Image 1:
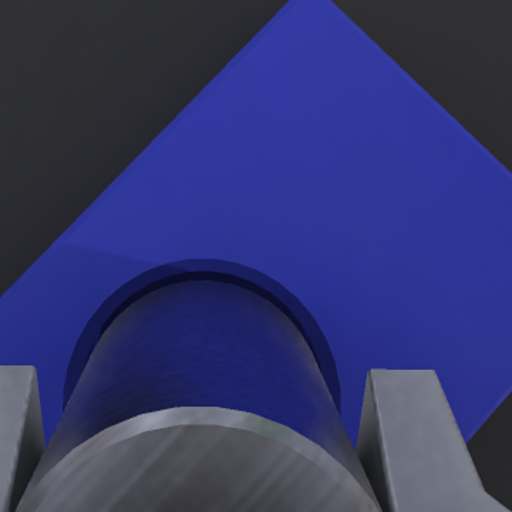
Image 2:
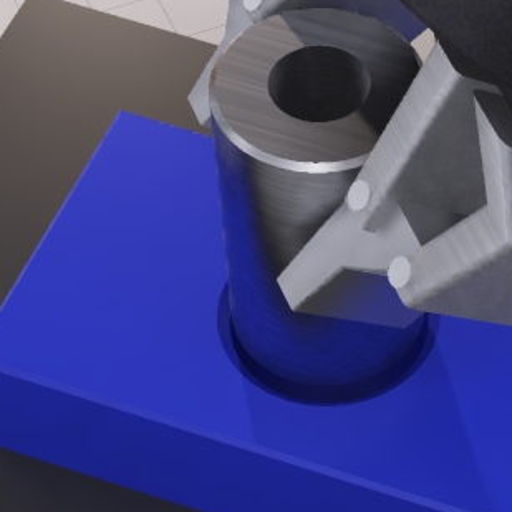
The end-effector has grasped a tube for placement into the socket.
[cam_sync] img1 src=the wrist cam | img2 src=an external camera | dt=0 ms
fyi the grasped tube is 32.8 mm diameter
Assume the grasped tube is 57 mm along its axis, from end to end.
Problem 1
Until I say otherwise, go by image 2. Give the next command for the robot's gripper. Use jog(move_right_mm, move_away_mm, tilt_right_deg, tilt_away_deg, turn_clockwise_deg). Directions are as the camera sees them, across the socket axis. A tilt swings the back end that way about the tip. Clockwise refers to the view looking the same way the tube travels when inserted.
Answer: jog(0.1, 0.0, 0, 0, 0)
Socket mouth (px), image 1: [202, 402]
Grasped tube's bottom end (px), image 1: [201, 407]
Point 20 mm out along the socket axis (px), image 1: [201, 455]
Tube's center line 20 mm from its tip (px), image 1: [200, 462]
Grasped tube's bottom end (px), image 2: [328, 305]
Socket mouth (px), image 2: [329, 313]
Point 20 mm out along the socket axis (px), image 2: [326, 242]
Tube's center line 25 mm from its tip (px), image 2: [324, 215]
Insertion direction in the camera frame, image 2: [-0.07, 0.59, 0.80]
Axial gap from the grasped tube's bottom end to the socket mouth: 2 mm
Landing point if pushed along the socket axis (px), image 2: [328, 313]
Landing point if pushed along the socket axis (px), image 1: [202, 402]
